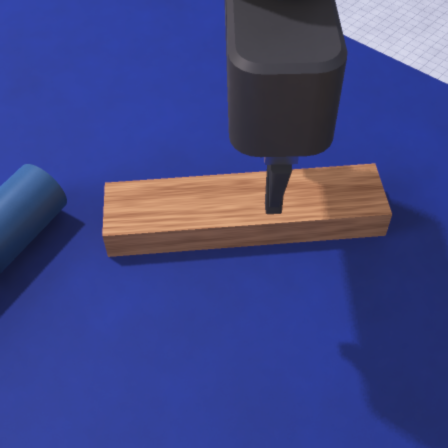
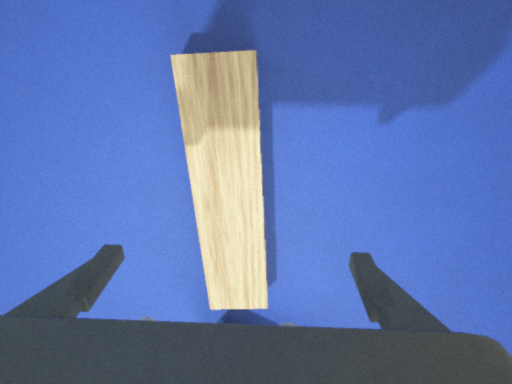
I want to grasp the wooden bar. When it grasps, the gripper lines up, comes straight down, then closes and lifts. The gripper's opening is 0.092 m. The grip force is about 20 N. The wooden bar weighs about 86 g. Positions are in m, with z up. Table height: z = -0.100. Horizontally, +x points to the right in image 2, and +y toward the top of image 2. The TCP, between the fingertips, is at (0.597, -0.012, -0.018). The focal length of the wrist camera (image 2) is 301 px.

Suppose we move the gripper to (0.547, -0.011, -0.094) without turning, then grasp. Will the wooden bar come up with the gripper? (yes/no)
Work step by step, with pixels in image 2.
Open fingertips: (97, 178) and (240, 182)
Their height above the table: 0.006 m
Way in: a finger hits the wooden bar at (240, 186).
Answer: no
